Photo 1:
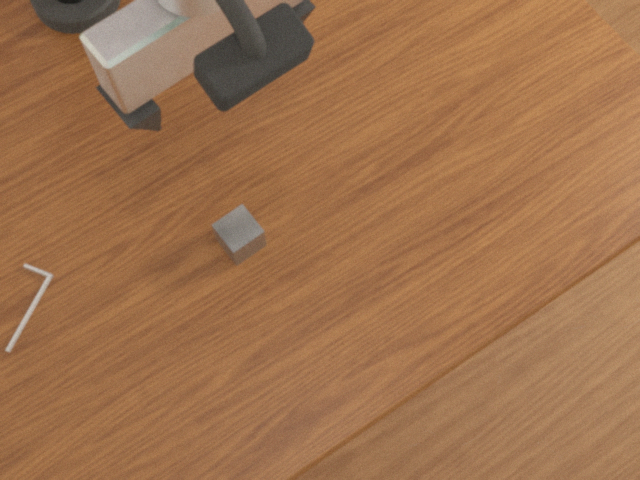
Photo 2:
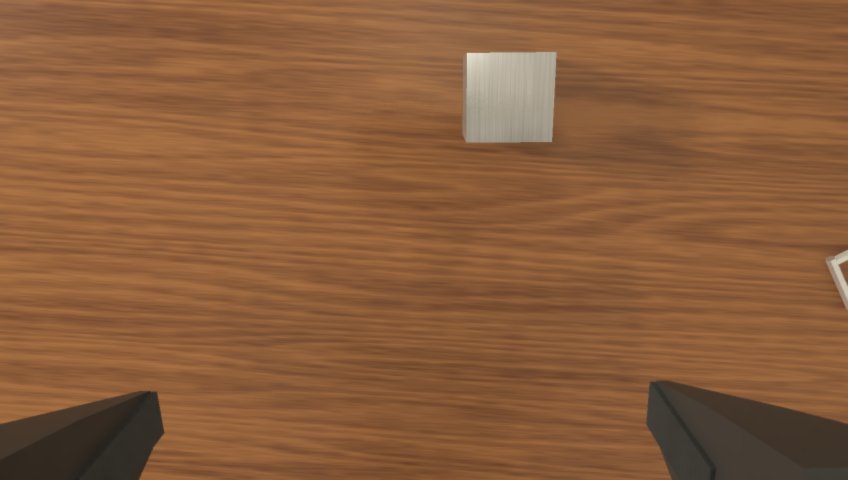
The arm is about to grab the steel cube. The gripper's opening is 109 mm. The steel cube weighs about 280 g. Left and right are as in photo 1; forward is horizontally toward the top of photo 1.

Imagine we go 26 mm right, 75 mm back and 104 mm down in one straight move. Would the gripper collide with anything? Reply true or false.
false
